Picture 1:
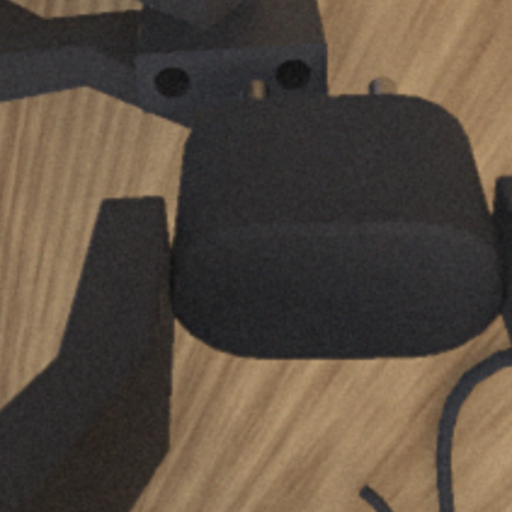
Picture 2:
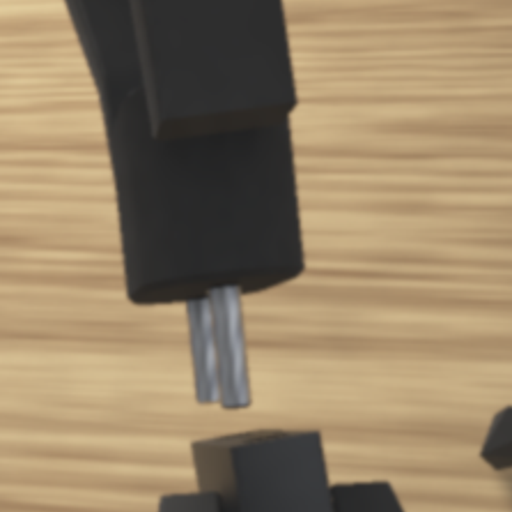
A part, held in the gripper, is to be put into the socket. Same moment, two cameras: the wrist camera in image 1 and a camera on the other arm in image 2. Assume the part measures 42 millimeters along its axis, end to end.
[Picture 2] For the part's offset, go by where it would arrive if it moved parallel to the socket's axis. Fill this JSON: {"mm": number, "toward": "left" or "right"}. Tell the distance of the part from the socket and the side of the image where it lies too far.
{"mm": 2.6, "toward": "left"}
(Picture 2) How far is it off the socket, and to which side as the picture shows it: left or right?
2.6 mm to the left
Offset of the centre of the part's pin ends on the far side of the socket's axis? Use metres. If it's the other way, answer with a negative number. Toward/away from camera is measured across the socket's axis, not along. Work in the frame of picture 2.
0.0128
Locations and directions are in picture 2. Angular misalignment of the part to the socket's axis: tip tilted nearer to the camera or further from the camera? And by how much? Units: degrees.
2 deg further
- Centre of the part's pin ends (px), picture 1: (318, 88)
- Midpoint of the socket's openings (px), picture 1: (232, 78)
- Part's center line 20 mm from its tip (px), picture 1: (325, 173)
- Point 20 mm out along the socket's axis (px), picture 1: (235, 153)
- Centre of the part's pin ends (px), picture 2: (222, 405)
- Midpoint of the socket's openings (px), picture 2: (247, 436)
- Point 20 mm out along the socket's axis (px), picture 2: (221, 285)
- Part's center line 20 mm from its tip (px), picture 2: (207, 268)
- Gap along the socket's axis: 0.0044 m
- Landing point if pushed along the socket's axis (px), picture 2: (227, 435)
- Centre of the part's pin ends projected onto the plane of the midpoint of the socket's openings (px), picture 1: (315, 73)
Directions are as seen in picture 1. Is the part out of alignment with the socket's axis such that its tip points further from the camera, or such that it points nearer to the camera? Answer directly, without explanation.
Nearer
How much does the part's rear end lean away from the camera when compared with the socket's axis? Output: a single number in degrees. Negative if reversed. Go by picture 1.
3
